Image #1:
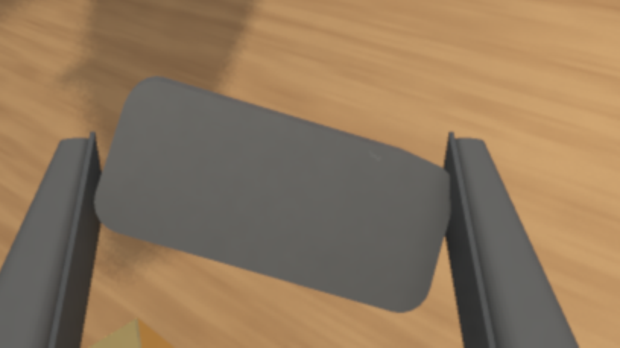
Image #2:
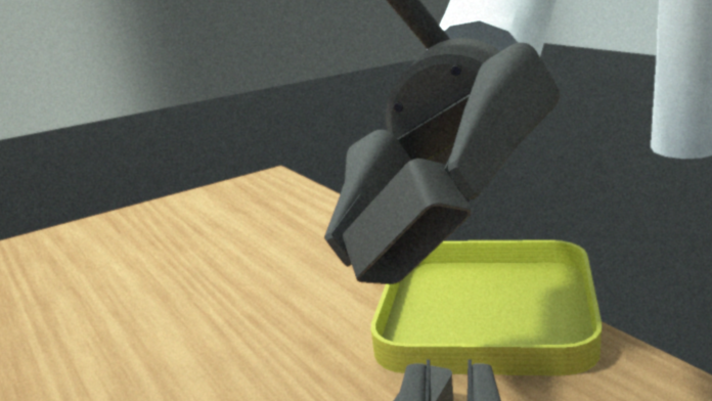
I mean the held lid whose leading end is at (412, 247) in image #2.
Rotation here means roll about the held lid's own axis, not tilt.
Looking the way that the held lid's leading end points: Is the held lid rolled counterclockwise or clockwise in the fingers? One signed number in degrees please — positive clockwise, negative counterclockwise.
17

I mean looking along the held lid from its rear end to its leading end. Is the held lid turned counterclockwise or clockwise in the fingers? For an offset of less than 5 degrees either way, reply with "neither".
Clockwise

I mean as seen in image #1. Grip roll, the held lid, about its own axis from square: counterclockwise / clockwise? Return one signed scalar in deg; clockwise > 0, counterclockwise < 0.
17
